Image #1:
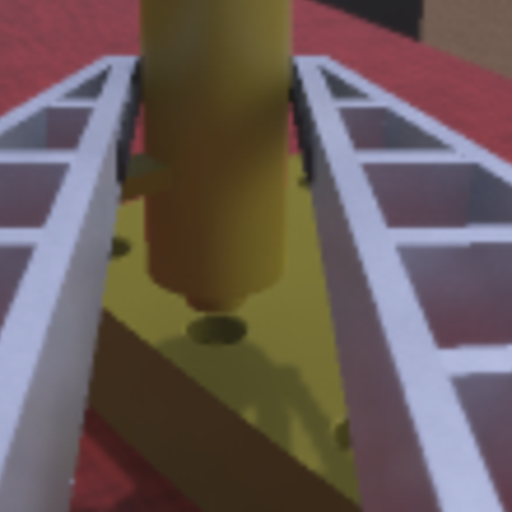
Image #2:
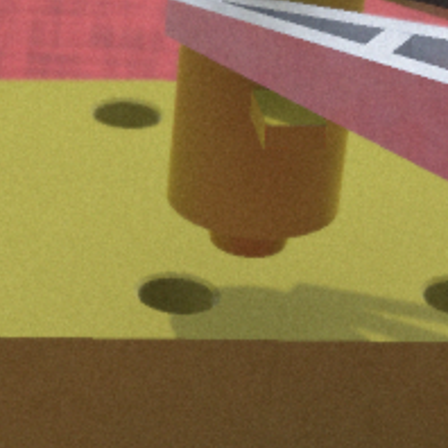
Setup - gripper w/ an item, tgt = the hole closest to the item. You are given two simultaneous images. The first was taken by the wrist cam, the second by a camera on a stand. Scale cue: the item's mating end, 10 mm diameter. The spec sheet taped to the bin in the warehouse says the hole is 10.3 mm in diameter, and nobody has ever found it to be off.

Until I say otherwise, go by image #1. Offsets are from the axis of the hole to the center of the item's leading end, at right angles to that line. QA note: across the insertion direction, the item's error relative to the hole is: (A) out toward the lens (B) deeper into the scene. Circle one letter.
A

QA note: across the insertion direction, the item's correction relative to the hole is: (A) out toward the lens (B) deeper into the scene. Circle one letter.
B
